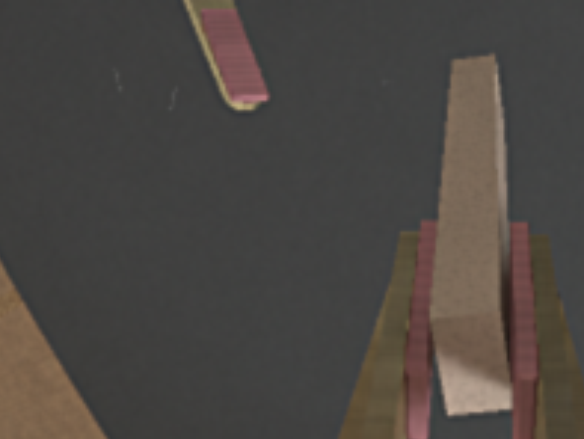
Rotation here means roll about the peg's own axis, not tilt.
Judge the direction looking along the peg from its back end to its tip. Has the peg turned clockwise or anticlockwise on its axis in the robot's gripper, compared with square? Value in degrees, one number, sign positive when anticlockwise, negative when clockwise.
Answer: 9
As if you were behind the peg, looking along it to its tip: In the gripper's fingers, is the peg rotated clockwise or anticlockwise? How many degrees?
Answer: 9° anticlockwise
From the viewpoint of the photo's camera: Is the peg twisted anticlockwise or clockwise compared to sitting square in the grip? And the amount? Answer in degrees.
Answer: 9° anticlockwise
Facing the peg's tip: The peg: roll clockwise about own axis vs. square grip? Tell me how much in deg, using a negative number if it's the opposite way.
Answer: 9
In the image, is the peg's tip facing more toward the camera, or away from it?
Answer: Away
